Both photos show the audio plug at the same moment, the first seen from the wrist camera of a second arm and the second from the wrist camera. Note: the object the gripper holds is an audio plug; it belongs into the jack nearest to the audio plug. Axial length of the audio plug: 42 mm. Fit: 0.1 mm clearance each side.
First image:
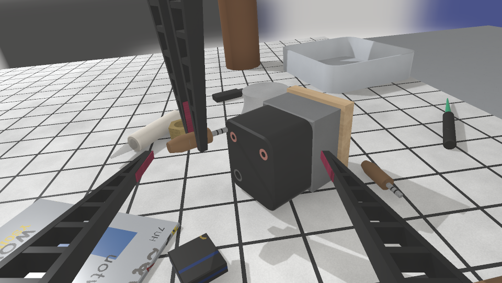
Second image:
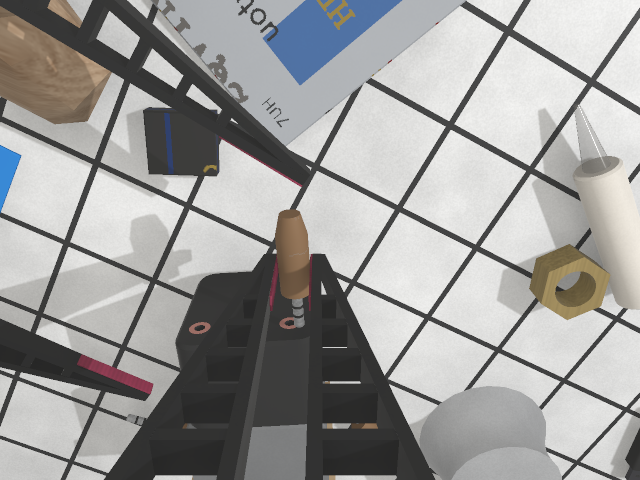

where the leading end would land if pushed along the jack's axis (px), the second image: (299, 330)
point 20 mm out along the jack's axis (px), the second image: (285, 271)
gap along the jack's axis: 2.1 mm

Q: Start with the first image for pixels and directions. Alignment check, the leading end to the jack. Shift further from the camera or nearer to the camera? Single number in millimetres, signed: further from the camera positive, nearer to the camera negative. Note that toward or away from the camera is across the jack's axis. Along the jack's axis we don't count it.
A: -0.3

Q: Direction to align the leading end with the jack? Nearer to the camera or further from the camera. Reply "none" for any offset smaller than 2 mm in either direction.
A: none
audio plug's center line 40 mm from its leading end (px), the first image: (171, 147)
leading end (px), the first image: (227, 129)
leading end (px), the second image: (299, 325)
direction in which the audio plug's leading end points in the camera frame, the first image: [0.79, -0.29, 0.54]
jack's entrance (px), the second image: (290, 323)
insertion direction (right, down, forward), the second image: [0.05, 0.92, 0.39]
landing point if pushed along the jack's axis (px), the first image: (229, 128)
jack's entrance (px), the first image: (233, 137)

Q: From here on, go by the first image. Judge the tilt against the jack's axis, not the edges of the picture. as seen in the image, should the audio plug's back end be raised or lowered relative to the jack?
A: it should be lowered.

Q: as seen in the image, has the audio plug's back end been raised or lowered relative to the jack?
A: it's been raised.
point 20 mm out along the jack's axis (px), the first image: (207, 147)
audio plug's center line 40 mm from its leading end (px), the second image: (289, 218)

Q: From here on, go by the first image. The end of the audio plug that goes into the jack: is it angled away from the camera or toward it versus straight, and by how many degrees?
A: Away from the camera, 2°

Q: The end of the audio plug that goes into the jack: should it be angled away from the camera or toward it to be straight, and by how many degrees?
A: Toward the camera, 2°

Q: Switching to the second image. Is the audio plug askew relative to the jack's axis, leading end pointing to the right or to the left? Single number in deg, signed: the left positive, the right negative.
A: -1

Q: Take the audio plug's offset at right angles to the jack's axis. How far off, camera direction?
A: 5.6 mm too close to the camera.

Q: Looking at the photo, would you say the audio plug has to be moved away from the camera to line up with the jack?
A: Yes
